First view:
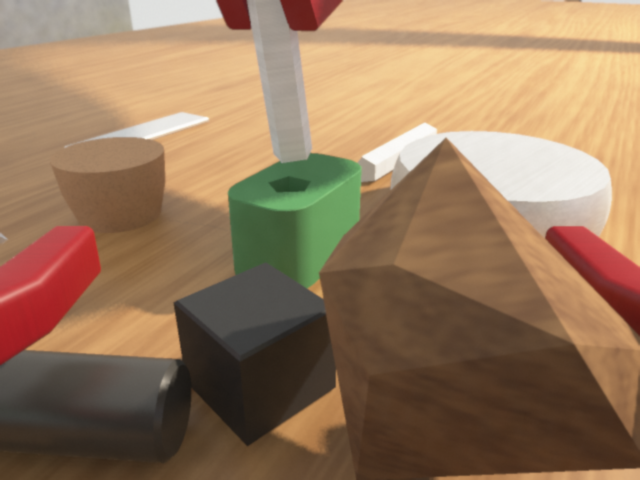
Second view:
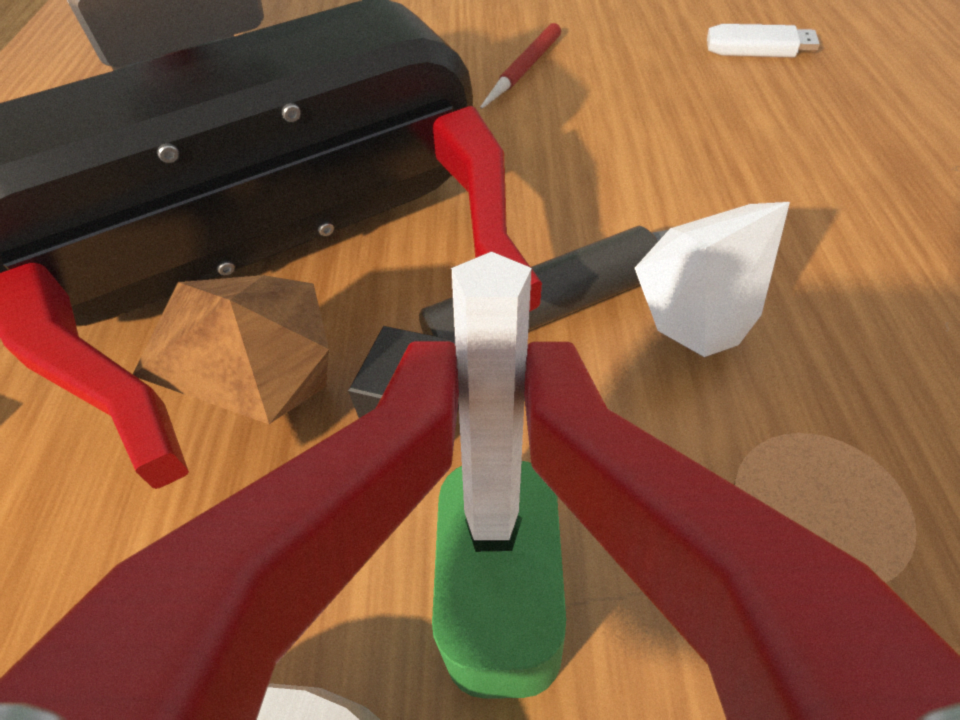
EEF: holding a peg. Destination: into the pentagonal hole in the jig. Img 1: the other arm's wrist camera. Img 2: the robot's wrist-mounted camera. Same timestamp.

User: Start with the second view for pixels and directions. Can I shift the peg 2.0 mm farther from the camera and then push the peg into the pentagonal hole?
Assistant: Not yet. Tilt the peg's tail end 4° left and 8° closer to the camera, pivoting on its leading end. Then make that move, and slide it straight in.
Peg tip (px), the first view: x=293, y=153
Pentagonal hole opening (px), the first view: x=289, y=184
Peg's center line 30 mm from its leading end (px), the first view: x=276, y=39
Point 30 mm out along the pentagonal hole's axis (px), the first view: x=287, y=72
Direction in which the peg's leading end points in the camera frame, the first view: [0.11, 0.82, 0.56]
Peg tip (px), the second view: x=491, y=519
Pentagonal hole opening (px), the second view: x=493, y=527
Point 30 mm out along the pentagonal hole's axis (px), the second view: x=485, y=453
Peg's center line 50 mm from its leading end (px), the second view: x=491, y=322
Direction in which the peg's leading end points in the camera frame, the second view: [0.00, 0.73, 0.69]
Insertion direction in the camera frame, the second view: [0.05, 0.62, 0.78]
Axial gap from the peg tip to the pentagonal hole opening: 8.2 mm
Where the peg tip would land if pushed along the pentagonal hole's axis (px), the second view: x=493, y=536
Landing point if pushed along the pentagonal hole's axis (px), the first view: x=293, y=182

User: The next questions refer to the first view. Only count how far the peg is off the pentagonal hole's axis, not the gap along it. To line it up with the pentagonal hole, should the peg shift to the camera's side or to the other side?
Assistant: the camera's side

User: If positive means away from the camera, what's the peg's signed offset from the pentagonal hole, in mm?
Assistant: +1.6 mm
